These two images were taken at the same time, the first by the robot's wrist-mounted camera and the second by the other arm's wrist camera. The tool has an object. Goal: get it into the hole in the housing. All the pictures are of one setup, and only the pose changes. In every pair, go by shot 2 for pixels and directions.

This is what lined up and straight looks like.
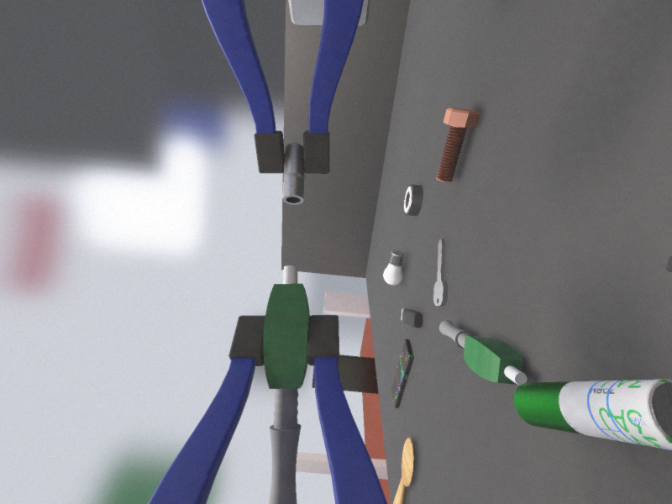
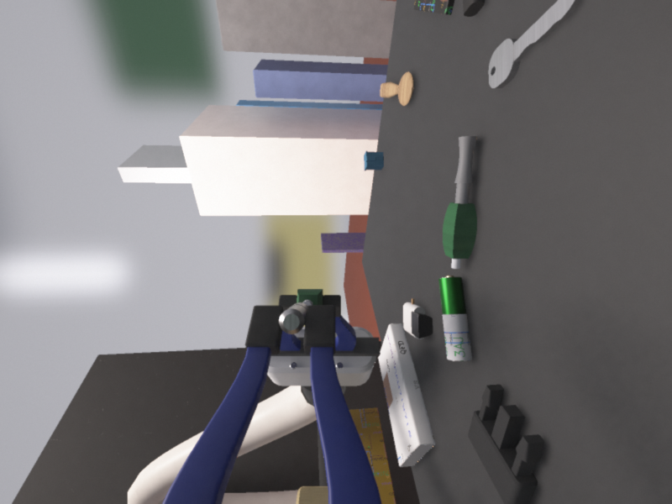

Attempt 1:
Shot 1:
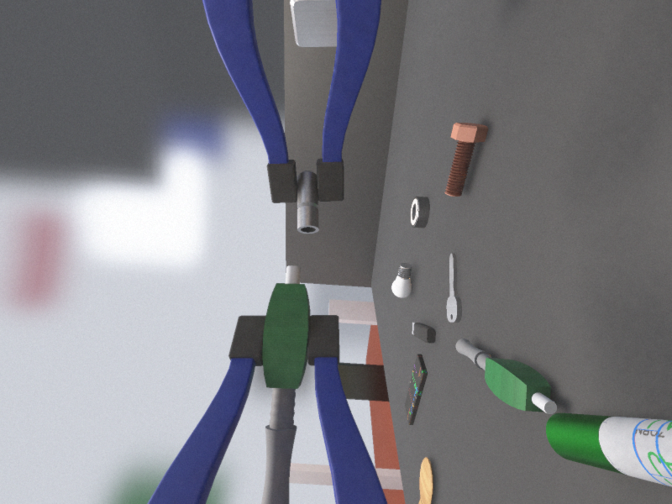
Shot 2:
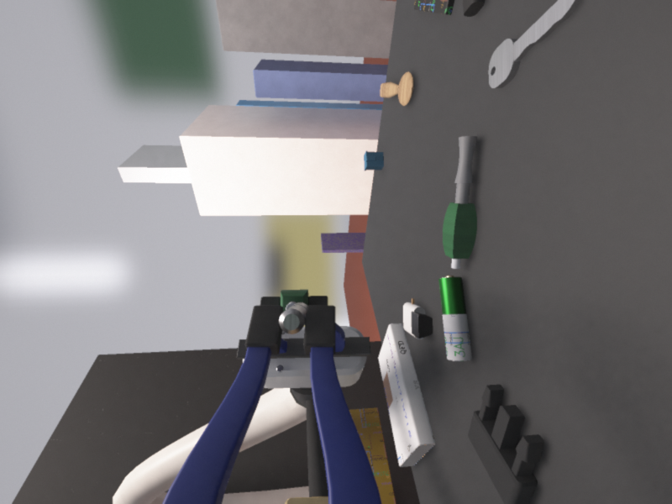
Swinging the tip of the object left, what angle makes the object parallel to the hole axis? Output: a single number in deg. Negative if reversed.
+4
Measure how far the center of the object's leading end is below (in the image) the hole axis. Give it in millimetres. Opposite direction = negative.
0
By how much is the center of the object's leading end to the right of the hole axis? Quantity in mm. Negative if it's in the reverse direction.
-5
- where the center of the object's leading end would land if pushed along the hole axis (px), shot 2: (286, 312)
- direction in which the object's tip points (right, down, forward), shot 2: [0.07, -0.08, -0.99]

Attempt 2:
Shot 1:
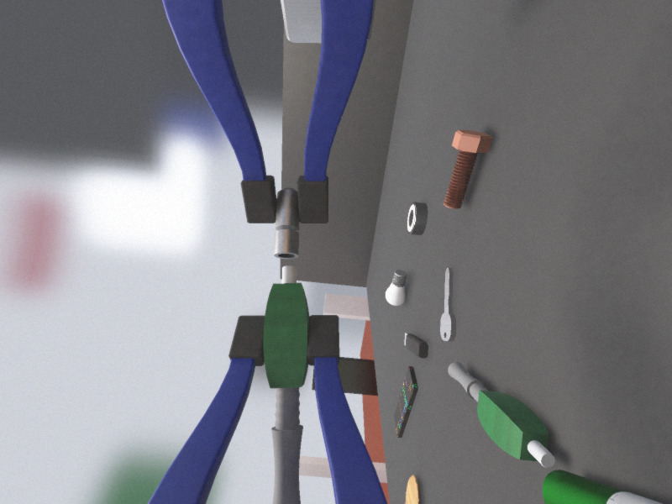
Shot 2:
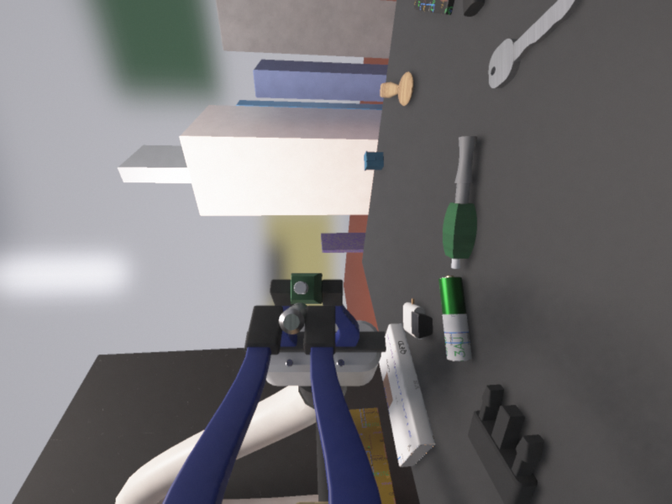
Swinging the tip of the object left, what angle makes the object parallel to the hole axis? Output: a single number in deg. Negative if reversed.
-2
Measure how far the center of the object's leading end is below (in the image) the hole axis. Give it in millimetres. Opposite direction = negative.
-10
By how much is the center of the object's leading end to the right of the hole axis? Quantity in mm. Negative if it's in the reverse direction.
0
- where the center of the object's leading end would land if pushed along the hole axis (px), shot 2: (299, 287)
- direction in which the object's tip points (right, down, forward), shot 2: [-0.03, -0.13, -0.99]

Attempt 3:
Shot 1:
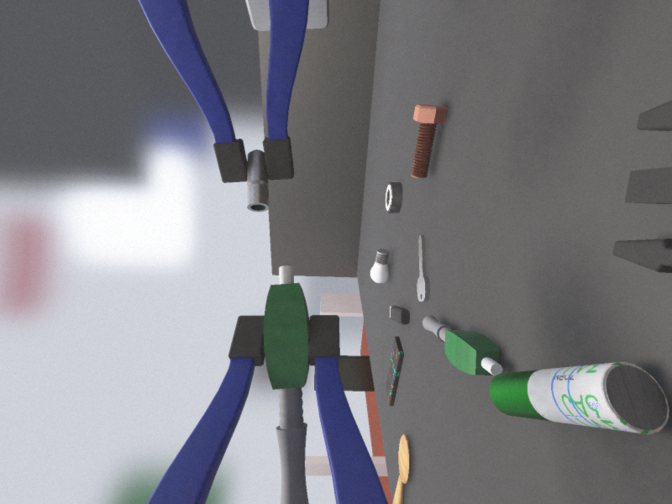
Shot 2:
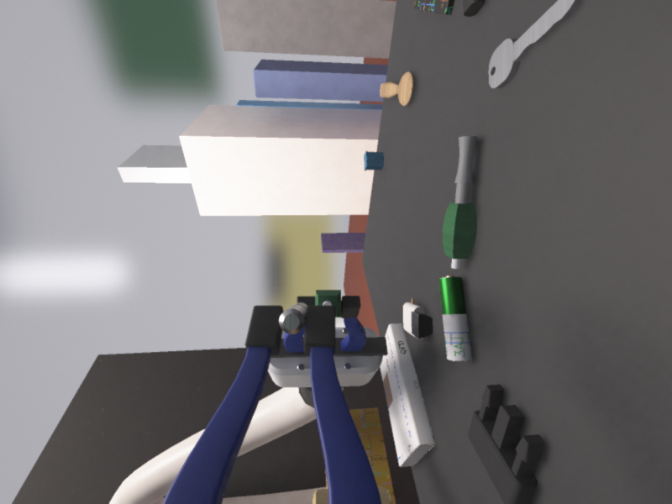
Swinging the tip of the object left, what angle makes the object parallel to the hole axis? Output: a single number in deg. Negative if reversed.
0
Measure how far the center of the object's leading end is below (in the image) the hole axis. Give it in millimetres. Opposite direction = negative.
0
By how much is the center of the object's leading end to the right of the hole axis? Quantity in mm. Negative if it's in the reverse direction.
+10
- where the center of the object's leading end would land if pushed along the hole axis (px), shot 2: (325, 313)
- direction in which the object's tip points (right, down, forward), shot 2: [0.00, -0.08, -1.00]
